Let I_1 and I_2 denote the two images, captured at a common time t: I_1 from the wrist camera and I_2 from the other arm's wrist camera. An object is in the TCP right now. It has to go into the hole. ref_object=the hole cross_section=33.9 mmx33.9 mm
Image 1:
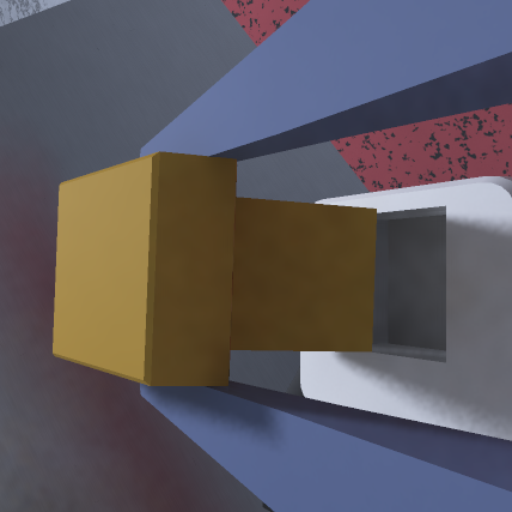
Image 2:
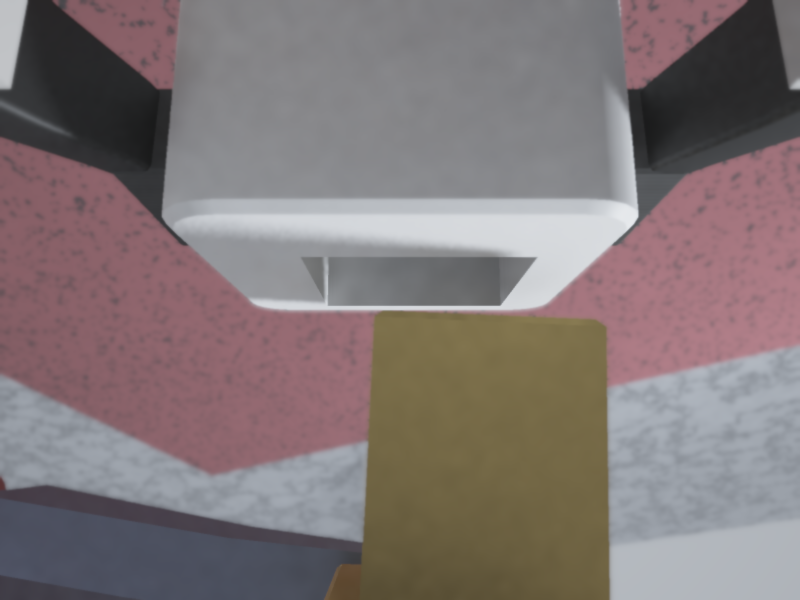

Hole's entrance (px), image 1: (378, 282)
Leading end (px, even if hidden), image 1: (320, 279)
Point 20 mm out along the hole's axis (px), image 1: (307, 283)
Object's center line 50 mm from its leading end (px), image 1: (146, 271)
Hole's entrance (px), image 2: (416, 285)
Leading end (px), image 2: (476, 328)
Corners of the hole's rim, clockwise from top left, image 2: (300, 257), (537, 257), (500, 305), (327, 305)
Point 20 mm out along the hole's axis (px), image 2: (416, 404)
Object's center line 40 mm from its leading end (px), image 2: (470, 580)
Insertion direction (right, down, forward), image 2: [0.00, -0.98, 0.21]
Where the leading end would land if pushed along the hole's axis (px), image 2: (475, 286)
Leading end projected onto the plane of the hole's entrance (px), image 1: (344, 279)

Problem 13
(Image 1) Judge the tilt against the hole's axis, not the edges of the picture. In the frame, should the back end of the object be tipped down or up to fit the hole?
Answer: down

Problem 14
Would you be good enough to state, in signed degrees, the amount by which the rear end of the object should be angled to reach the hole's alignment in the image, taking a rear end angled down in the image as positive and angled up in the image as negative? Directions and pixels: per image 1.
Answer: +2°

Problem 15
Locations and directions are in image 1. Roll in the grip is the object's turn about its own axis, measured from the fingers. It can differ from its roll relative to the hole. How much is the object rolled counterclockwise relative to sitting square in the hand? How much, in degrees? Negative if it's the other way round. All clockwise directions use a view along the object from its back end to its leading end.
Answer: 0

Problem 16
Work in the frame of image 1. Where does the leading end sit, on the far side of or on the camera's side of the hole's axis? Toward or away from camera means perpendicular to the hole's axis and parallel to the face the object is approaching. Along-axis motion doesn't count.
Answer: Far side

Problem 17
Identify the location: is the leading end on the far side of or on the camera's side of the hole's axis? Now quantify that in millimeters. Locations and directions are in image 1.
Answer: Far side, 10.1 mm

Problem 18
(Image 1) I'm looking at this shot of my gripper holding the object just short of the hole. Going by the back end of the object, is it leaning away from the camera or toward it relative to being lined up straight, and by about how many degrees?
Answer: Toward the camera, 3°

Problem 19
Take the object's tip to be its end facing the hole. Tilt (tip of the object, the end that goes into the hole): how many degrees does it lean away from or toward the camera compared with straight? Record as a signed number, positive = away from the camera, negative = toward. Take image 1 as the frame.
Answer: 3°

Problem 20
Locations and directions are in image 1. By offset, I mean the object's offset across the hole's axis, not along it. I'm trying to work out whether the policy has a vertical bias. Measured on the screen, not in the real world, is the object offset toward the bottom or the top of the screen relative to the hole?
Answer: Top

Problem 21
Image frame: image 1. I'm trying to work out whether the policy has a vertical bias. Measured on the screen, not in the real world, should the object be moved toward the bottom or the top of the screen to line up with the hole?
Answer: Bottom

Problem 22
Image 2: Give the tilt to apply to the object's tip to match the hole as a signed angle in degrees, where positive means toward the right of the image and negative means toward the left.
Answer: -3°

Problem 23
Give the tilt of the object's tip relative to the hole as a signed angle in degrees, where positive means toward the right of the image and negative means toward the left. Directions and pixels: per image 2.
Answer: +3°
